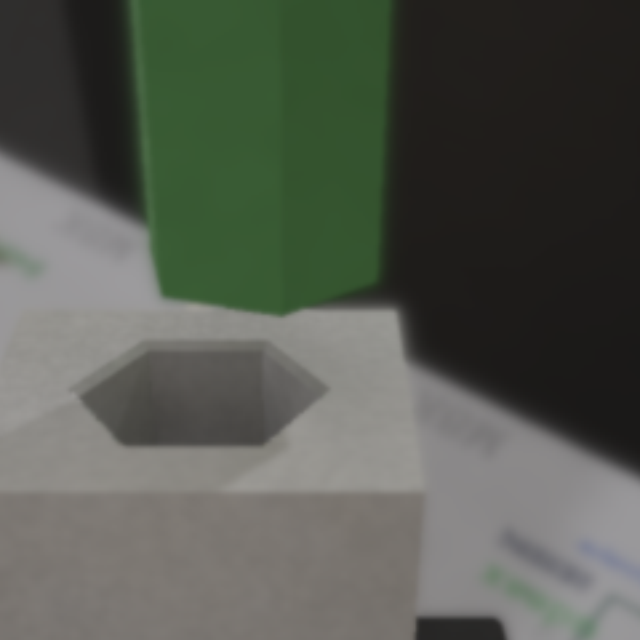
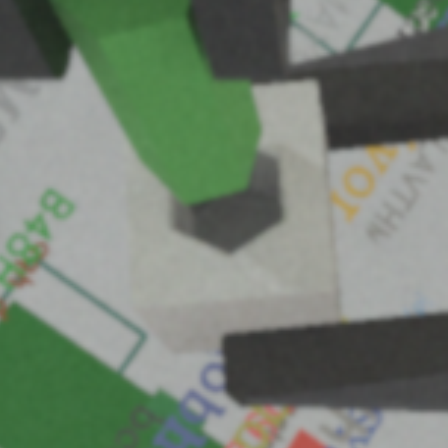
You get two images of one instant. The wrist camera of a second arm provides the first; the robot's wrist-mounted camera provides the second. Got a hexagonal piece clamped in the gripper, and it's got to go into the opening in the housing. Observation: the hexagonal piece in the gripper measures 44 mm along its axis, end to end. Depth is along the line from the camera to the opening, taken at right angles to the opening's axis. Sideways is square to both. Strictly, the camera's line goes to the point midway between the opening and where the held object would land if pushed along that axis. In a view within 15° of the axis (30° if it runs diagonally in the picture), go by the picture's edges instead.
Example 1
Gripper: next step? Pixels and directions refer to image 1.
Twist the hexagonal piece 20° anticlockwise, as seen from its back end. Move the hexagonal piece 3 mm to the left and 1 mm nearer to the camera. Then guide it straight in.
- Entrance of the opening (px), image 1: (199, 389)
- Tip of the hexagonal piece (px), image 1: (260, 266)
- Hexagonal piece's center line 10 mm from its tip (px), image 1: (256, 39)
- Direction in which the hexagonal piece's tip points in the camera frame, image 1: [0.00, 0.78, 0.63]
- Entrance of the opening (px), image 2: (226, 192)
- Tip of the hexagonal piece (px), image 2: (202, 146)
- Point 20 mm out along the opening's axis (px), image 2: (201, 132)
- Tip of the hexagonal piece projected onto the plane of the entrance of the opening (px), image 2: (209, 162)
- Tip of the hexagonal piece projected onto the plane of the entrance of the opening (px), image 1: (262, 376)
